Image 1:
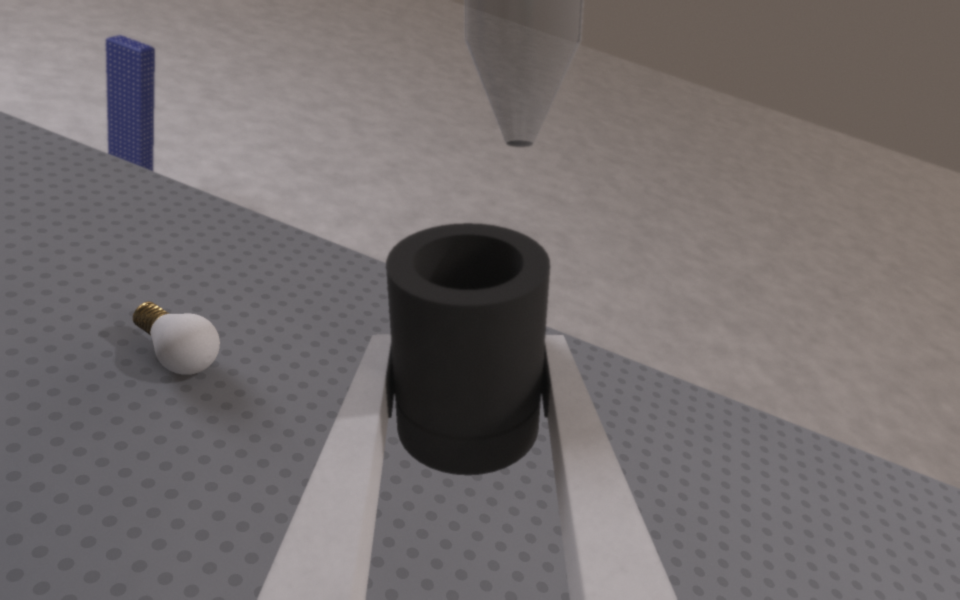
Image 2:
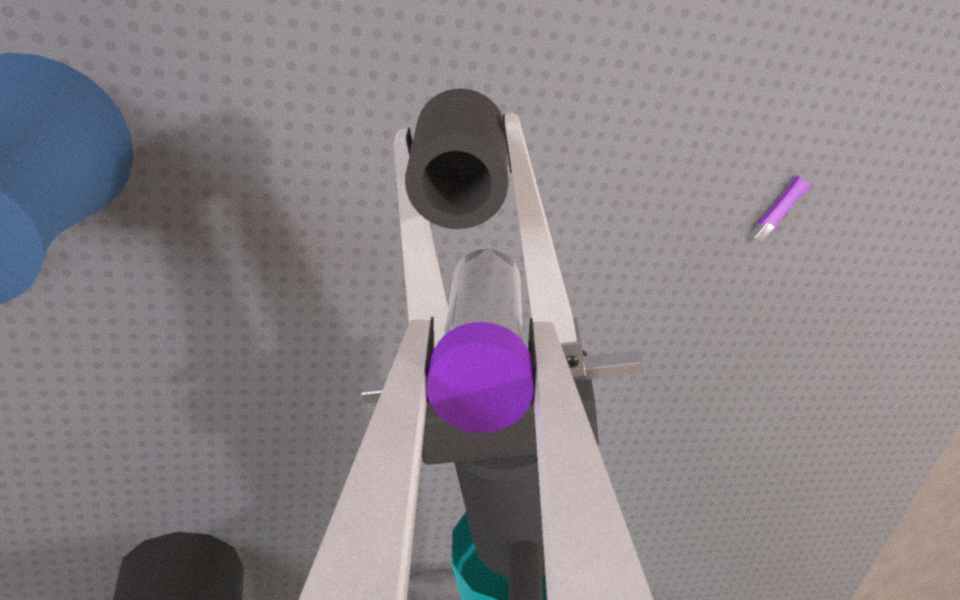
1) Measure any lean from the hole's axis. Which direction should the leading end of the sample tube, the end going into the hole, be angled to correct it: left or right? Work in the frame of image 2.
left
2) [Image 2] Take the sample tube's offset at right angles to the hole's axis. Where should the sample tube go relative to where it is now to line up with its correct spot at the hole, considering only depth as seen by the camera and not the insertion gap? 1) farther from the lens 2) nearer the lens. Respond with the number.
2
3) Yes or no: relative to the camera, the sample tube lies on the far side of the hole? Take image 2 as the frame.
Yes
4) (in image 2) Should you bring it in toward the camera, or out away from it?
In toward the camera
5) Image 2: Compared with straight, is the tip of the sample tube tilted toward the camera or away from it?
The tip is tilted 8° away from the camera.
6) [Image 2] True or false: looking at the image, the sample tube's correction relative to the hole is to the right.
False
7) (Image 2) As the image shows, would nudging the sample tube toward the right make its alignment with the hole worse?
Yes
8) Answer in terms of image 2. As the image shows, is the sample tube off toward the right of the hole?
Yes
